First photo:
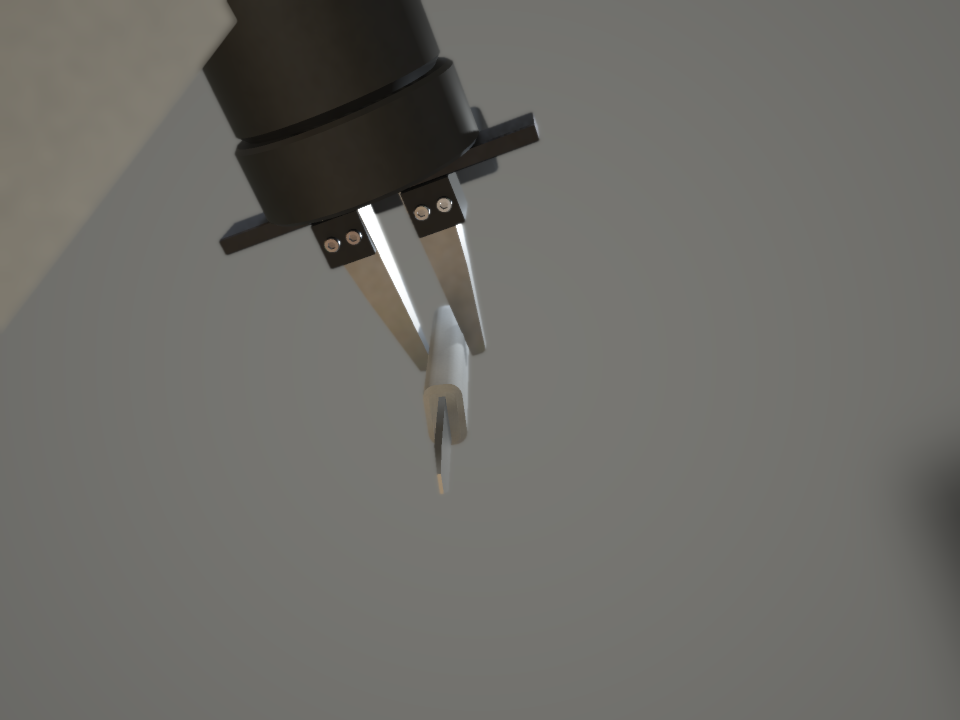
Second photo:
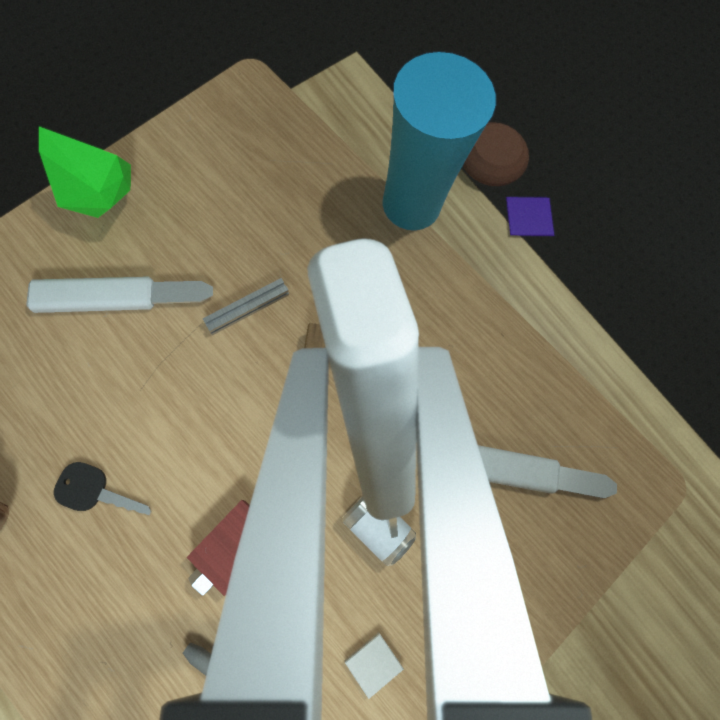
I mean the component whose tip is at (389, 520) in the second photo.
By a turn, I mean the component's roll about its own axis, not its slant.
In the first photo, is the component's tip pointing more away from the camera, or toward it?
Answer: Toward

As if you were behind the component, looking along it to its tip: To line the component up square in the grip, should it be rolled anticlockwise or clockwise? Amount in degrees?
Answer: Clockwise, 13.8°
